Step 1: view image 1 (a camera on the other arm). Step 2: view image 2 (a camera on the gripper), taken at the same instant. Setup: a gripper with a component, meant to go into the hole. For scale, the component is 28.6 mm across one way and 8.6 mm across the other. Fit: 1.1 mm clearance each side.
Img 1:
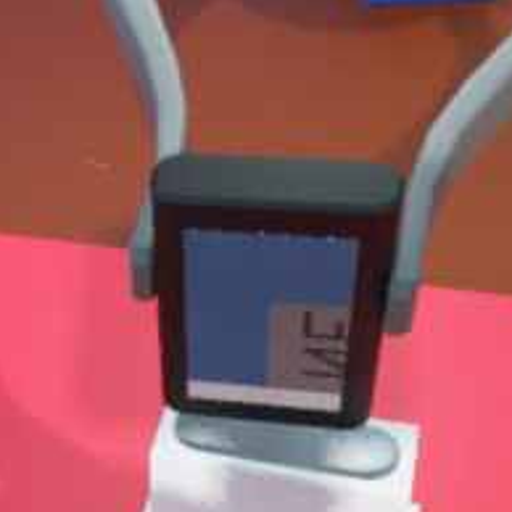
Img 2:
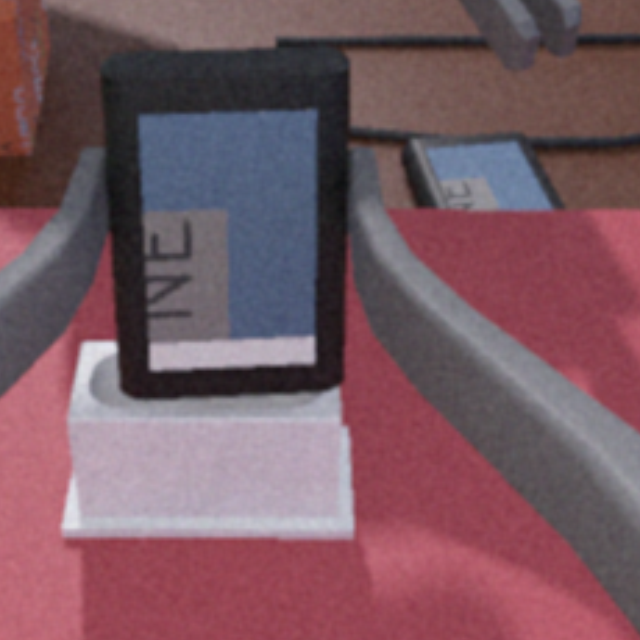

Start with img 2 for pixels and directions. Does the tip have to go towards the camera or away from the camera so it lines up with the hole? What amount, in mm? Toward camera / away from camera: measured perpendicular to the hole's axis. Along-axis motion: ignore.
away, 4.0 mm
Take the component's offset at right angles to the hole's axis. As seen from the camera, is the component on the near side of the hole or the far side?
near
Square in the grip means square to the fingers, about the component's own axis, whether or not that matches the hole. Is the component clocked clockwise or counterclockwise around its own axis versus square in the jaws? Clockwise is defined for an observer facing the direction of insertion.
counterclockwise
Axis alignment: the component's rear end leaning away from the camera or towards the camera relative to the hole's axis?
away
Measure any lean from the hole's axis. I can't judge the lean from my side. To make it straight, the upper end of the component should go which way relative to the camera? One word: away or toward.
toward
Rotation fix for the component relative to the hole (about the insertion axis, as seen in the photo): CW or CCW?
CW
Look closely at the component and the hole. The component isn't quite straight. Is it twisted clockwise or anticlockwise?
anticlockwise
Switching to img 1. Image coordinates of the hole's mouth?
(284, 438)
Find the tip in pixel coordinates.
(264, 400)
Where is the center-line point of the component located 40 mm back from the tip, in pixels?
(273, 197)
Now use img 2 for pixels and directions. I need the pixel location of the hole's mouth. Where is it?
(207, 378)
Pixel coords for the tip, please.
(232, 381)
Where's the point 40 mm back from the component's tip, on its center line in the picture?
(226, 84)
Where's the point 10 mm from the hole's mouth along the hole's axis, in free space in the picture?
(204, 320)
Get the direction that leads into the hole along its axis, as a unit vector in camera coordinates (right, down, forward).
[0.00, 0.84, 0.54]
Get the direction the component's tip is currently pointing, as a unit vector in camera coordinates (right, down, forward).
[0.00, 0.93, 0.38]
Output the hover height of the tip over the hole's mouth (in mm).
3.1 mm
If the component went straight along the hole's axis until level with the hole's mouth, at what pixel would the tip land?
(232, 399)
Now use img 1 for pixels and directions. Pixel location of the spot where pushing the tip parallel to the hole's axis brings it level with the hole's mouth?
(263, 416)
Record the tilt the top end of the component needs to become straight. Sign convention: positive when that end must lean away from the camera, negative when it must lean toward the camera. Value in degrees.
10°
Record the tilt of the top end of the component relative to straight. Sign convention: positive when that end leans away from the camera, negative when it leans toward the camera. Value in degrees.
-10°
